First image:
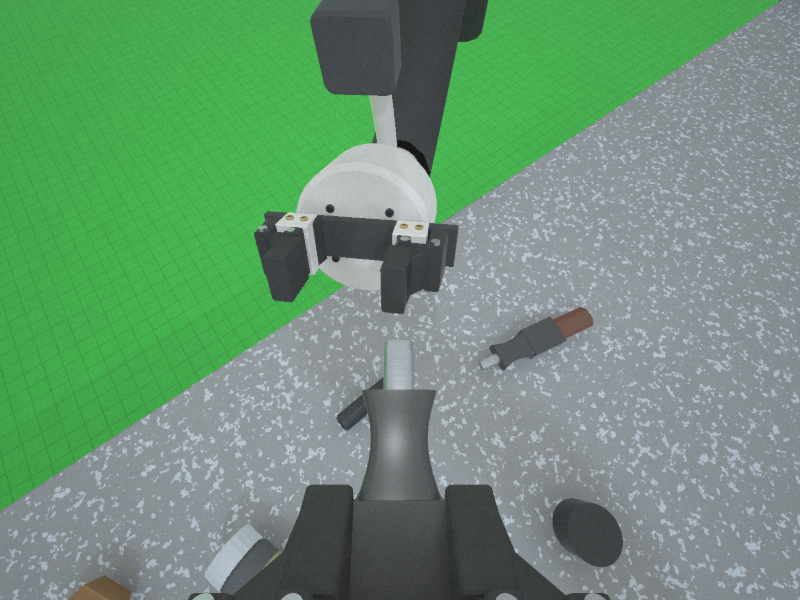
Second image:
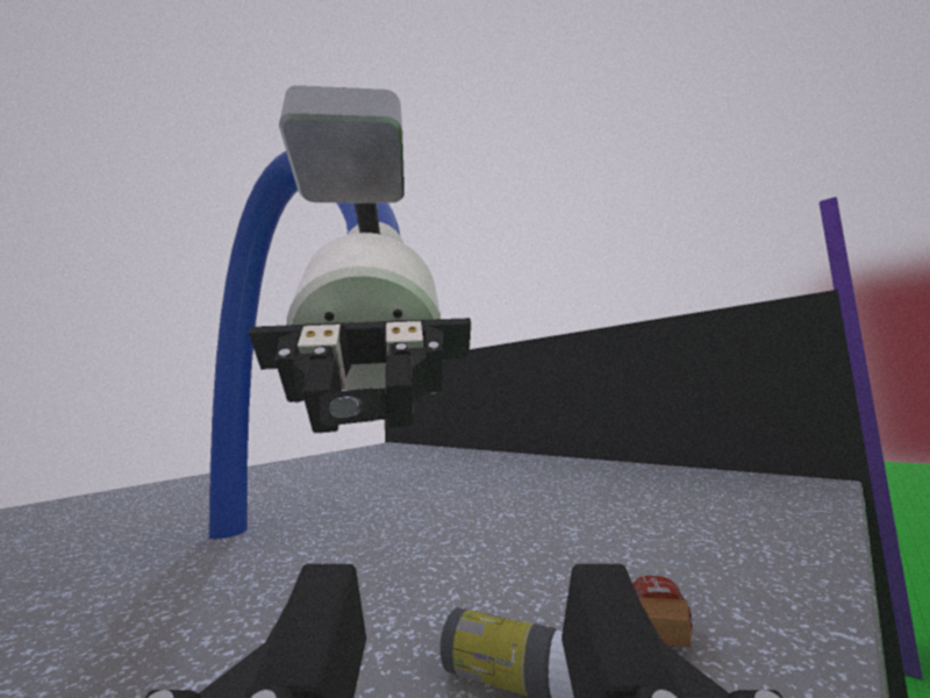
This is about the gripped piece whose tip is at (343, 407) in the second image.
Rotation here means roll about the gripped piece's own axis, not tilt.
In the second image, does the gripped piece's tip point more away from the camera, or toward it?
toward
